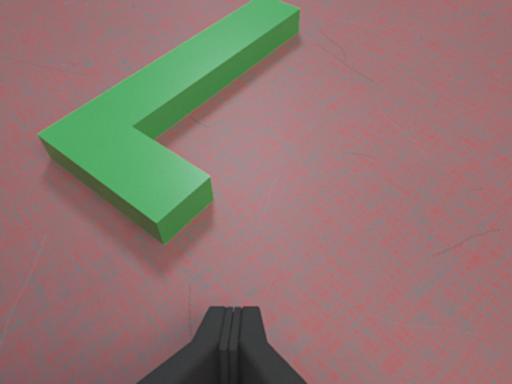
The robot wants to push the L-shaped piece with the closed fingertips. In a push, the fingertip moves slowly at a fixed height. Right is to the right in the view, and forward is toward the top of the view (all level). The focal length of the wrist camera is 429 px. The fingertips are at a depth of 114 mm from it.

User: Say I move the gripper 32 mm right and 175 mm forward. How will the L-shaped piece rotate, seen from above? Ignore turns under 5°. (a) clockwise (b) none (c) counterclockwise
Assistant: b
